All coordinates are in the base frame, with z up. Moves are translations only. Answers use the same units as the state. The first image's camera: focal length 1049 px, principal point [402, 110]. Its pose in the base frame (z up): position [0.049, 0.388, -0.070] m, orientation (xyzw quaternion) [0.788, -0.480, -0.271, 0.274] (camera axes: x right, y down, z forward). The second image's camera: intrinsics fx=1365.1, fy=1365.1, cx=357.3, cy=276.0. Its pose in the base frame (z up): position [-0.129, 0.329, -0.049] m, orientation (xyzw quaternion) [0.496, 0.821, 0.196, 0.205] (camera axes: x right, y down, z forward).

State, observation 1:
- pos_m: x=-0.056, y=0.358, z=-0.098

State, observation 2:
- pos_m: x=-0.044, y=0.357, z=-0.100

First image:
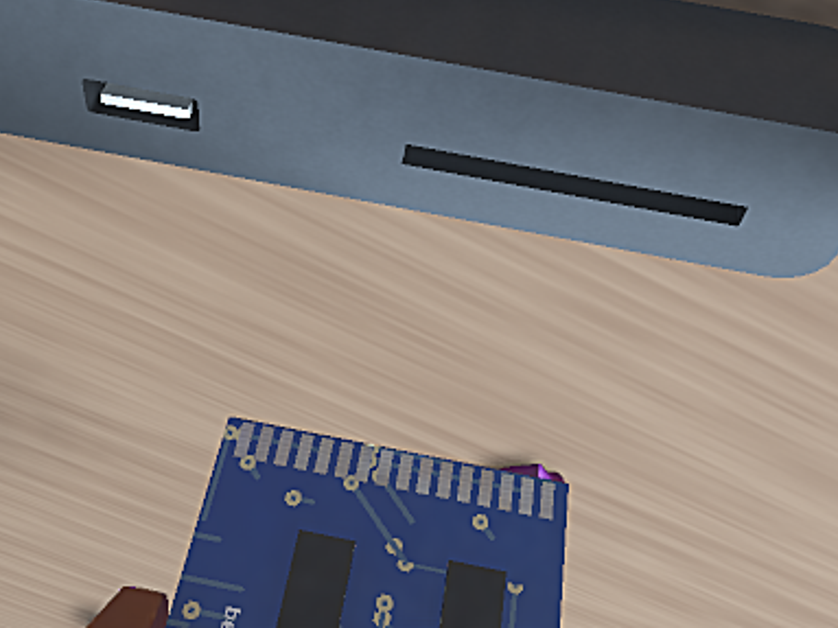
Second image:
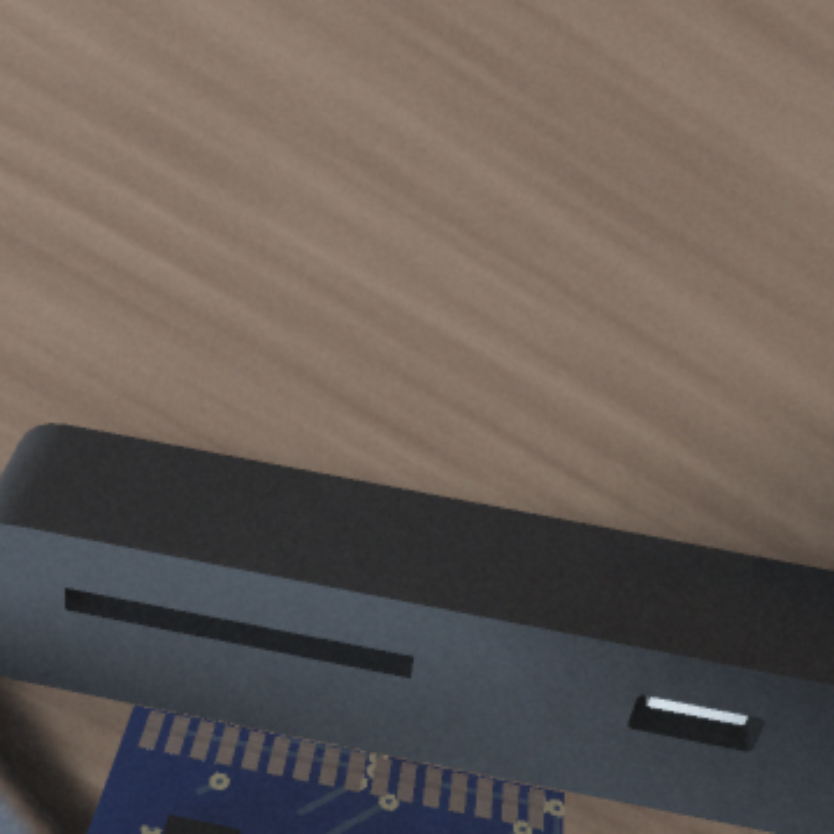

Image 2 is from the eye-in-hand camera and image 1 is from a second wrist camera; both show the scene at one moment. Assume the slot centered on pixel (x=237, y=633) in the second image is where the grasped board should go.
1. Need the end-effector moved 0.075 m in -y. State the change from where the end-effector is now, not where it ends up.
x=0.000, y=-0.075, z=0.000

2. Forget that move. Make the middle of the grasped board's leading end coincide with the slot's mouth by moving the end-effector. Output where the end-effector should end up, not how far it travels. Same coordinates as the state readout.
x=-0.024, y=0.350, z=-0.125
